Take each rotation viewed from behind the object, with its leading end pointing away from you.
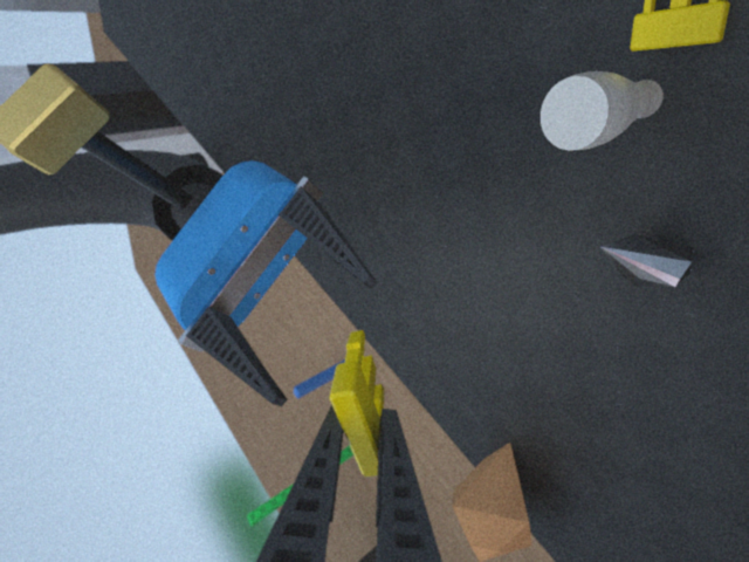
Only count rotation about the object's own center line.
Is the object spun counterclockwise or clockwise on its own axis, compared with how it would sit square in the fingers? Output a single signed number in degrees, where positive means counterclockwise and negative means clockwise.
23
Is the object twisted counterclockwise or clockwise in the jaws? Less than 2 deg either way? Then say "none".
counterclockwise
